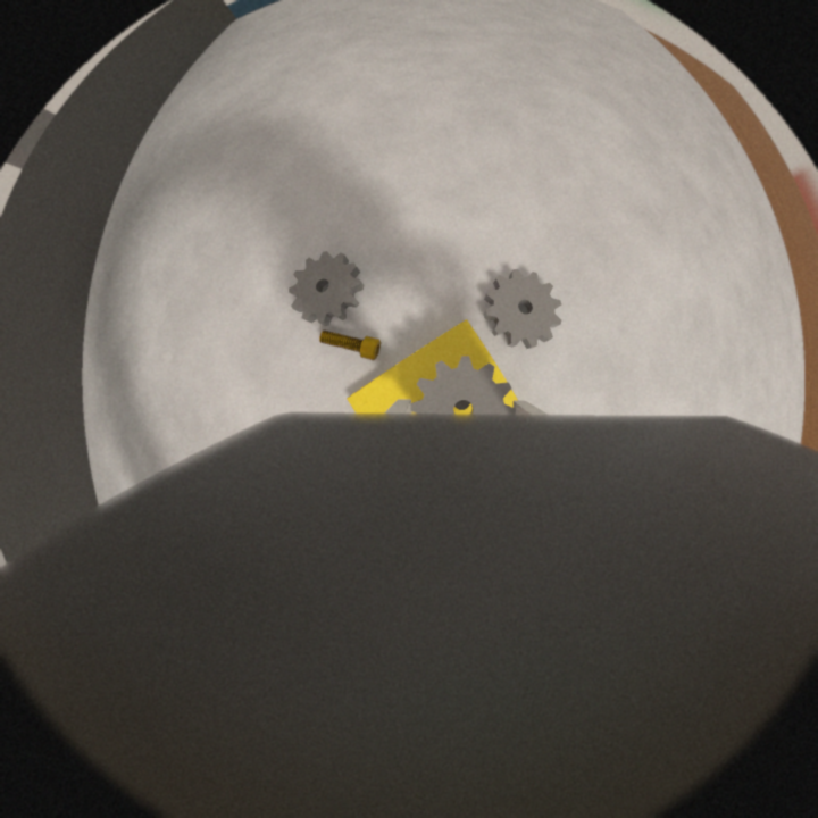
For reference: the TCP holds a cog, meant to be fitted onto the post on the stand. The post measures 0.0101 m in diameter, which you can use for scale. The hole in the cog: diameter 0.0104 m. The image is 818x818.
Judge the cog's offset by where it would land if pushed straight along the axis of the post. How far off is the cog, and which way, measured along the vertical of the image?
3.3 mm toward the bottom
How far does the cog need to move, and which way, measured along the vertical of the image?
3.3 mm toward the top
